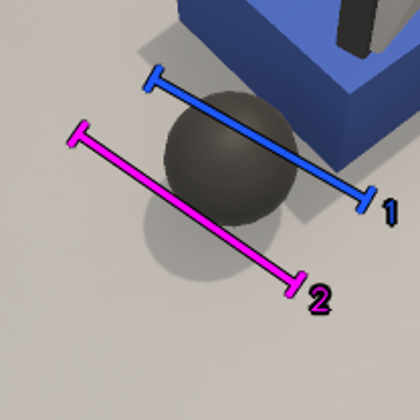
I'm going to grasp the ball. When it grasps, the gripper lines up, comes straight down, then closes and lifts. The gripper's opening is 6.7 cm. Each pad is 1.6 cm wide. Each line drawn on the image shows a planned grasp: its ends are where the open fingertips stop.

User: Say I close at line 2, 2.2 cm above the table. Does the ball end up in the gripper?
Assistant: No.
